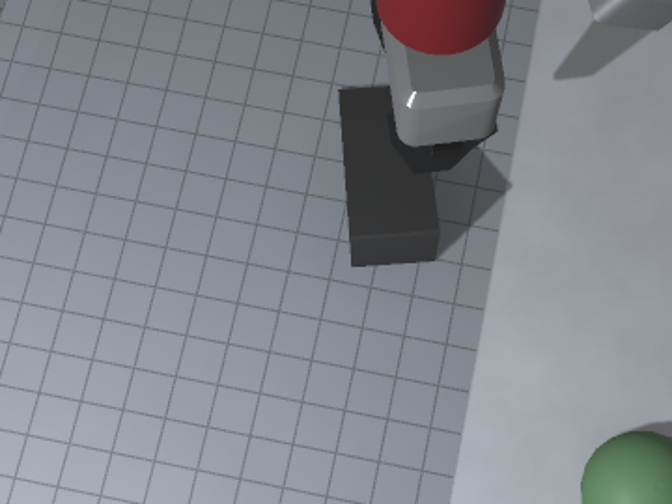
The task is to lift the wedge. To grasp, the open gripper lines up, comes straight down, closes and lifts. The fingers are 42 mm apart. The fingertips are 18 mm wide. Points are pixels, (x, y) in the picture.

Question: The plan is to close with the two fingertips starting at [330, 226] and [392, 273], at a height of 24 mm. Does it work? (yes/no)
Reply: no
